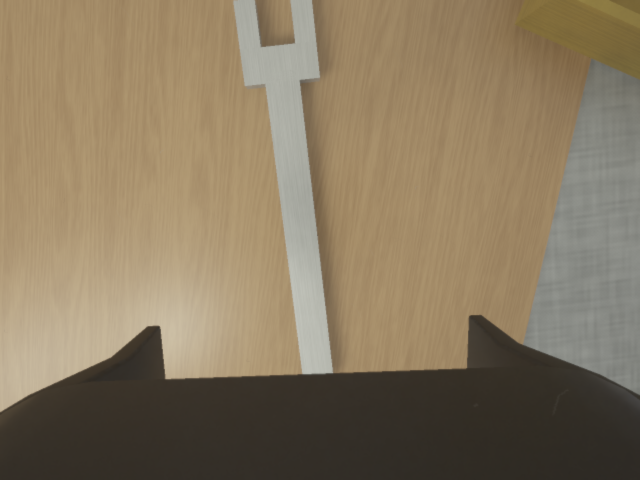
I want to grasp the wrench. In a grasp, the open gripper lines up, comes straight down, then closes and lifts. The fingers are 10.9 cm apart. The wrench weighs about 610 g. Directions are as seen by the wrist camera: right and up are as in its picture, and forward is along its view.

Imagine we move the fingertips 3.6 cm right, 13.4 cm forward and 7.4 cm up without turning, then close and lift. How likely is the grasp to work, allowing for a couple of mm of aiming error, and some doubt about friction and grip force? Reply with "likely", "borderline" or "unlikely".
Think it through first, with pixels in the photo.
Open fingertips: (290, 190) and (452, 186)
Their height above the table: 0.5 cm
Way in: a finger hits the wrench at (288, 174).
Answer: unlikely
